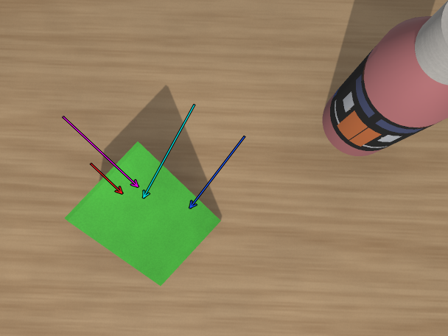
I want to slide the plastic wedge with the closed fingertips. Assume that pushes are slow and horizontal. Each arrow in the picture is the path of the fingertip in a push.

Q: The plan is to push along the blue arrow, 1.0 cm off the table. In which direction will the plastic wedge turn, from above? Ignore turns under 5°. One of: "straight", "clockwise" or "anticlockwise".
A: clockwise
